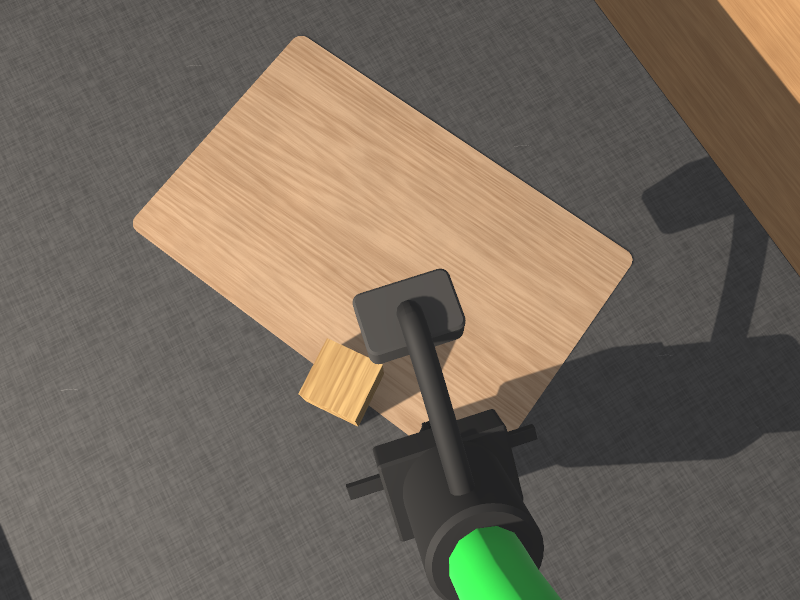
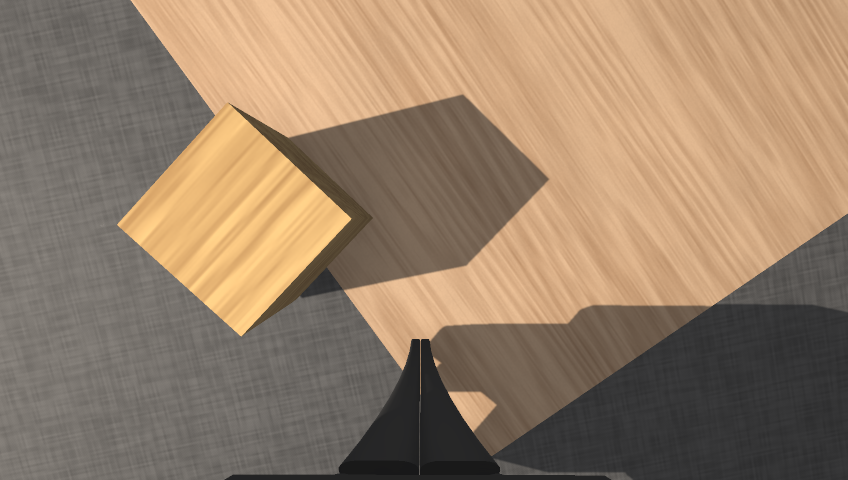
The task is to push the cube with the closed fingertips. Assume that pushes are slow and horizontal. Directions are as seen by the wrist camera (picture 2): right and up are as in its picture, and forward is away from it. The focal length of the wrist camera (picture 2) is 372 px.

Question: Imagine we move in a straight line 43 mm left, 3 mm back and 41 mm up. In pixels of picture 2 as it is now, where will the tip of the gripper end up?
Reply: (302, 235)

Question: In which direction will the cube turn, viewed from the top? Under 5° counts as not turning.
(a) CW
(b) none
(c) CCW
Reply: b

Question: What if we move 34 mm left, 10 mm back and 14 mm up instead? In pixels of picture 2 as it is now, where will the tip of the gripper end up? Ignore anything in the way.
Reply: (321, 313)

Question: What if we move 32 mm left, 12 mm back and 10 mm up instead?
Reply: (324, 325)

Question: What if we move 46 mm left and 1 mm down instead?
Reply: (296, 347)
